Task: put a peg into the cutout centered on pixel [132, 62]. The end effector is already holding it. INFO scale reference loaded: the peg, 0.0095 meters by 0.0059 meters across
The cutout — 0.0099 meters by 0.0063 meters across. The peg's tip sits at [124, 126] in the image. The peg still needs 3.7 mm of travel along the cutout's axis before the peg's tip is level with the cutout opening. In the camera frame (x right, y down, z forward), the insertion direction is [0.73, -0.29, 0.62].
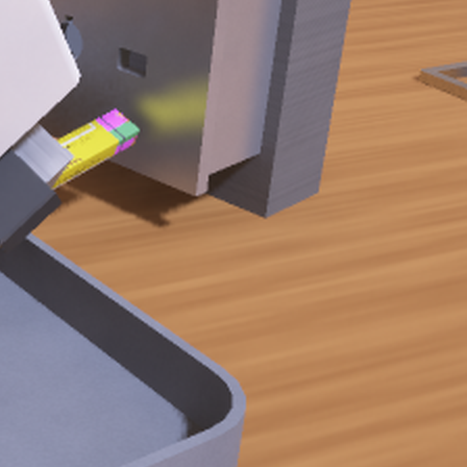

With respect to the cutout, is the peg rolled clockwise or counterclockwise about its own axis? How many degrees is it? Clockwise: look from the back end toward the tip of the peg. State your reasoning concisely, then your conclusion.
Across its tip, its midline runs from [112, 116] to [136, 137]
Matched to the cutout, that would run from [111, 121] to [137, 131]
So it's rolled about 22° clockwise
=> 22° clockwise
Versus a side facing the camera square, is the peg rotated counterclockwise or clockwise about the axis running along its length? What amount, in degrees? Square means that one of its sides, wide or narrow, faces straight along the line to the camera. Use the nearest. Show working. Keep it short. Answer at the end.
Across its tip, its midline runs from [112, 116] to [136, 137]
Square to the camera, that would run from [116, 111] to [132, 141]
So it's rolled about 30° counterclockwise
=> 30° counterclockwise
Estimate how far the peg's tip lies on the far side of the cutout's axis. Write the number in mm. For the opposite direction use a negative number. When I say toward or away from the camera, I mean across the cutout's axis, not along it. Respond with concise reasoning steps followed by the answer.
Tip at [124, 126], cutout at [132, 62]
Gap along the axis ≈ 3.7 mm
Pushed straight in, it lands at [133, 123]
Its miss has a component of 17.4 px farther from the camera
Scale that way ≈ 2.68 px/mm
Offset = 17.4 / 2.68 = 6.5 mm
=> +6.5
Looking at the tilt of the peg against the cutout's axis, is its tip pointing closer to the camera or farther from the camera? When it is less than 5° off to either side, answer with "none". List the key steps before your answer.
Tip at [124, 126]
20 mm back along its center line: [74, 154]
If it were straight, that would be at [73, 144]
The difference has a component of 2.4 px farther from the camera
At about 2.59 px/mm, that's 2.4 / 2.59 = 0.9 mm
Its back end leans asin(0.9 / 20) = 3° that way, so its tip points closer to the camera
=> none
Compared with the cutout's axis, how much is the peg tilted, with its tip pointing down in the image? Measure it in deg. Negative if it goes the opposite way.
-7
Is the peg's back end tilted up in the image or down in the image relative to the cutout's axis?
down
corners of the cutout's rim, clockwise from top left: [119, 46], [147, 56], [145, 78], [117, 69]
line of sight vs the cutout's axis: 43°
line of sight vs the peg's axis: 48°
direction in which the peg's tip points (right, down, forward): [0.71, -0.41, 0.57]
